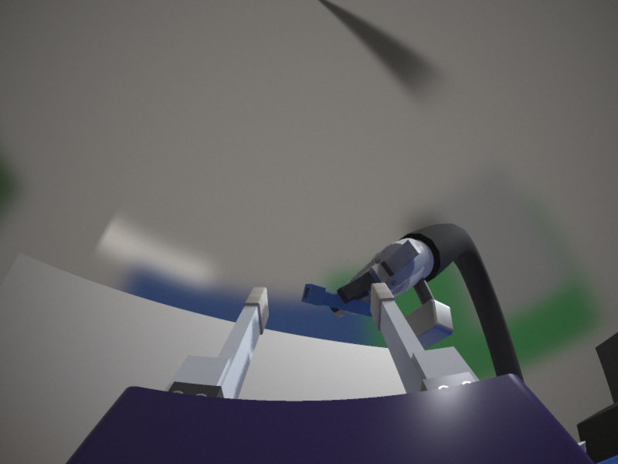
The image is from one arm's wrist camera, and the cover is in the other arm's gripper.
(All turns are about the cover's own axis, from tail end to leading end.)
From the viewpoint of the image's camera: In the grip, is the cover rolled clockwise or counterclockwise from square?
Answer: Clockwise

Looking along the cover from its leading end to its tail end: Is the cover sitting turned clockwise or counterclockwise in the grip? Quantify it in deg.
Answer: 31° clockwise
